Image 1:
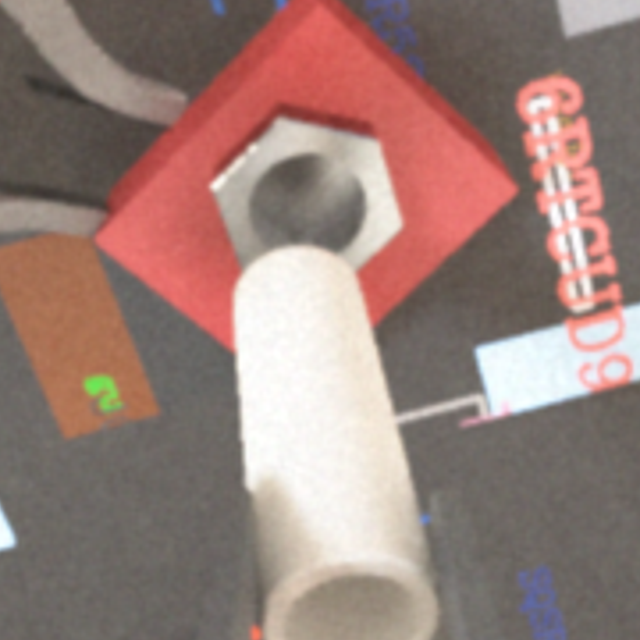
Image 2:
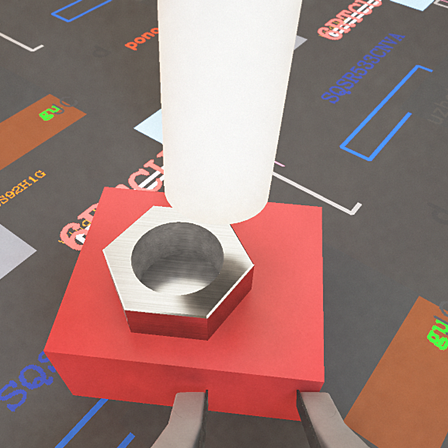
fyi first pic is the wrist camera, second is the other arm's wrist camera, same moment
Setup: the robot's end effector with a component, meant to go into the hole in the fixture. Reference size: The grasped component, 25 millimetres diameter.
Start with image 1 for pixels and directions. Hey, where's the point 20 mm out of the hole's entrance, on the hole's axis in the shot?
(312, 248)
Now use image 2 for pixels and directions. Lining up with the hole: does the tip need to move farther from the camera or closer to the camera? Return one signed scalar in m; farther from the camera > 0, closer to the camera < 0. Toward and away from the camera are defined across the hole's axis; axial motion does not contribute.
-0.003
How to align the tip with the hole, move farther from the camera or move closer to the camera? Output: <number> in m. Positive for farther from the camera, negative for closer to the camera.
-0.003
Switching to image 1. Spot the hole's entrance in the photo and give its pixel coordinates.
(308, 208)
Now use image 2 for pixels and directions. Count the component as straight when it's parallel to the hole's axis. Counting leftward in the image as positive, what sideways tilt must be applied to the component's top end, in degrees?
3°
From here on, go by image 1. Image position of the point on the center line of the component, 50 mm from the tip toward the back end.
(327, 479)
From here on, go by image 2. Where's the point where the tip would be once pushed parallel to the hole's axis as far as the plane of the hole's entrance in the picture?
(216, 244)
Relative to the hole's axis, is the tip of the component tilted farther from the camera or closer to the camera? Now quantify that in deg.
Closer, 7°
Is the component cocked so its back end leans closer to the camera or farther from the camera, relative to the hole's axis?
Farther
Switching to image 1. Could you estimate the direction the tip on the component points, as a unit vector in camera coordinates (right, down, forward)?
[-0.11, -0.46, 0.88]
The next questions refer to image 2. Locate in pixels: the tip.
(216, 189)
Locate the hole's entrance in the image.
(177, 256)
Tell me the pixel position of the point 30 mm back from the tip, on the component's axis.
(225, 63)
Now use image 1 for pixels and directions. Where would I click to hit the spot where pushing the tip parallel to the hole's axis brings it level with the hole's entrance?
(294, 255)
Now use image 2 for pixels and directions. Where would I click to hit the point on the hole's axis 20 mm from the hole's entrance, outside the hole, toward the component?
(172, 204)
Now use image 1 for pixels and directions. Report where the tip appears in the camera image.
(297, 300)
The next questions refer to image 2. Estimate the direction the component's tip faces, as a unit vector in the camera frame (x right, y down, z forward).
[-0.07, 0.67, 0.74]
